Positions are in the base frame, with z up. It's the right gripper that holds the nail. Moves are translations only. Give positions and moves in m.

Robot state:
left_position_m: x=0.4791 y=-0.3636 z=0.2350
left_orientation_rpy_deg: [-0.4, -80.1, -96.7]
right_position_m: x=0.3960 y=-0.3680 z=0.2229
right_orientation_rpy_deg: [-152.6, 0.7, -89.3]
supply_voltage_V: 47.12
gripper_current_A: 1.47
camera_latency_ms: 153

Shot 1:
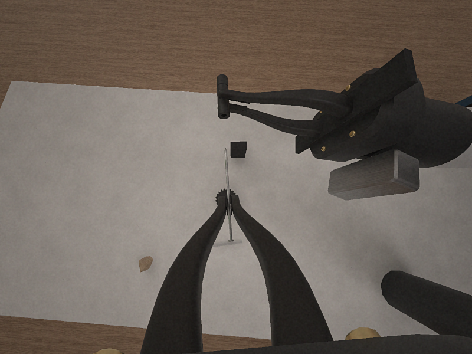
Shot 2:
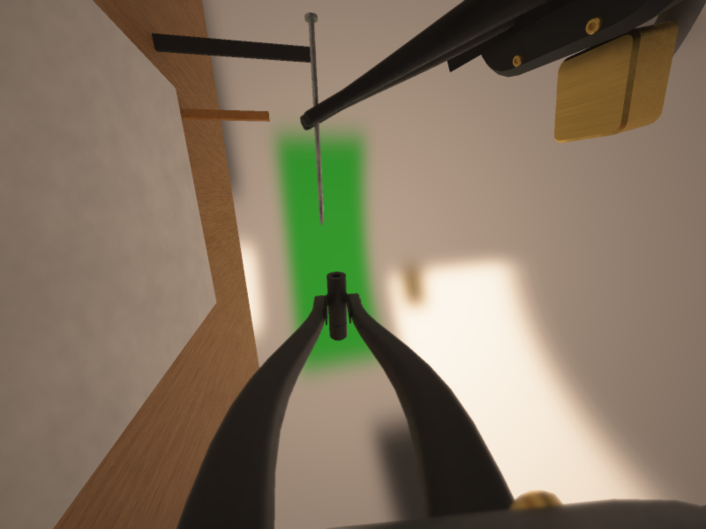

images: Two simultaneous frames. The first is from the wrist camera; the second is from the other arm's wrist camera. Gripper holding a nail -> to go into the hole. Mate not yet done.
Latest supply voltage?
47.12 V
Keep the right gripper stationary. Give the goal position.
x=0.3960 y=-0.3680 z=0.2229
